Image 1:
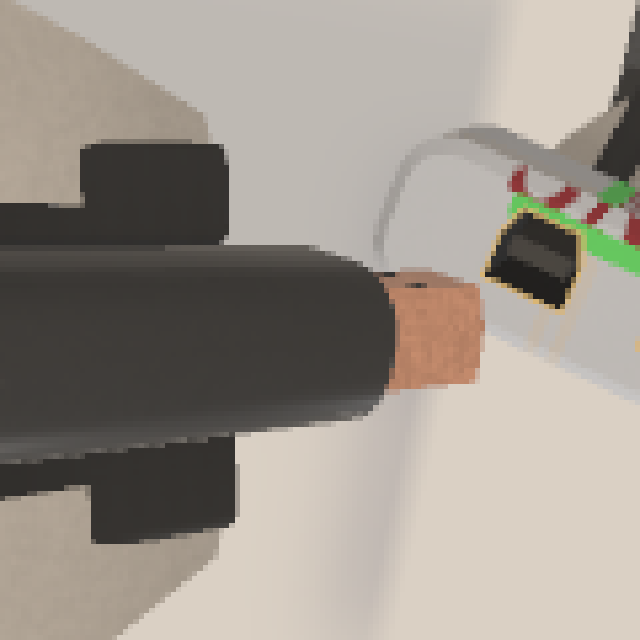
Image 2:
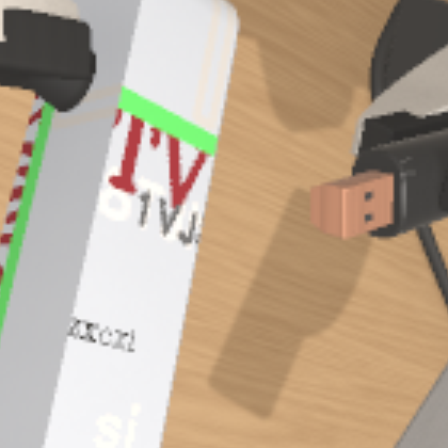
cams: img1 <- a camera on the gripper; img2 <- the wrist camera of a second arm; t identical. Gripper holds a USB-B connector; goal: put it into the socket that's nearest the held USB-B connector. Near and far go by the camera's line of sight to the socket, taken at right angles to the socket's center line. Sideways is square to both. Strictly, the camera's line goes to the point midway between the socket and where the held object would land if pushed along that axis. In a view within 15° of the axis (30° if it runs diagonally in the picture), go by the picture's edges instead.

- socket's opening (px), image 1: (537, 258)
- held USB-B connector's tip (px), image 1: (449, 323)
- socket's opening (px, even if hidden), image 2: (176, 132)
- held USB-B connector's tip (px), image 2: (326, 209)
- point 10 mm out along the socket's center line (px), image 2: (231, 160)
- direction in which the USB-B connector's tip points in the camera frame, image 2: [-0.70, 0.24, -0.68]
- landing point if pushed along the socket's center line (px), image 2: (176, 132)
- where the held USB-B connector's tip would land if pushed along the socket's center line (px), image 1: (537, 256)
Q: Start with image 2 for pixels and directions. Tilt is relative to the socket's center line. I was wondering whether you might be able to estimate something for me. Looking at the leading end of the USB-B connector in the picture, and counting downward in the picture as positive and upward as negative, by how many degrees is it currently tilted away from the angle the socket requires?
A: +29°
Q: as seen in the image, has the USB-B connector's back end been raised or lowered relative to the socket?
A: it's been raised.
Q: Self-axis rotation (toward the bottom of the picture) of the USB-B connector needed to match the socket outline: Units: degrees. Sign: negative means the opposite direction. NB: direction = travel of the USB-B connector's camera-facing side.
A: -15
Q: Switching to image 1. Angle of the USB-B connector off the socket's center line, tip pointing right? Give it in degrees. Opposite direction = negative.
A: 29
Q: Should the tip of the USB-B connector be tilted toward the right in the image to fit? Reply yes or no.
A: no
